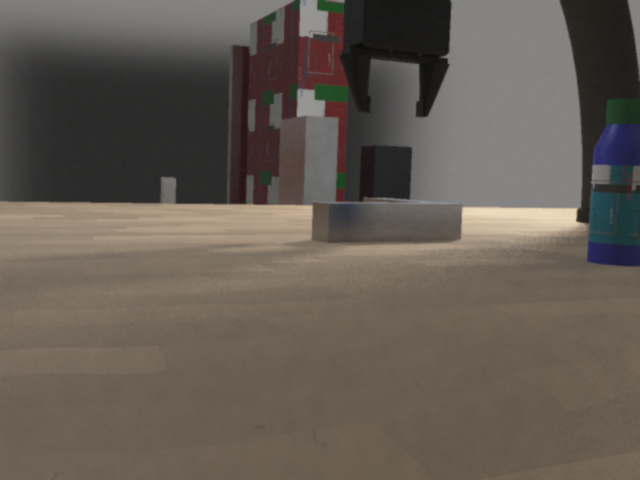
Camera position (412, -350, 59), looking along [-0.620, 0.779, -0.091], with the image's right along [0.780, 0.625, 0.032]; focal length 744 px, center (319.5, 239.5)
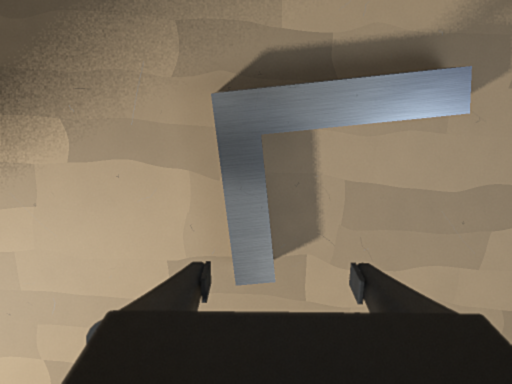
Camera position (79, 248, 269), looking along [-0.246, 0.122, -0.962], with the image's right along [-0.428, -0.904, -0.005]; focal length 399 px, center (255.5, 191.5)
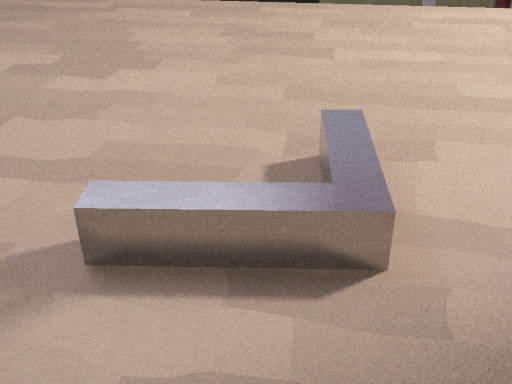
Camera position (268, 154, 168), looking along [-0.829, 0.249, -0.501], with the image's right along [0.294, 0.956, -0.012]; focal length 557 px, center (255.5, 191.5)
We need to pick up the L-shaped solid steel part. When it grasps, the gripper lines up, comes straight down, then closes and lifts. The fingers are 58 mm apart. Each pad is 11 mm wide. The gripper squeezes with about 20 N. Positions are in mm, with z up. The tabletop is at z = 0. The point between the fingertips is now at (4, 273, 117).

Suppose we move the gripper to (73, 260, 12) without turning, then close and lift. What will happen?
A finger hits the L-shaped solid steel part on the way in.
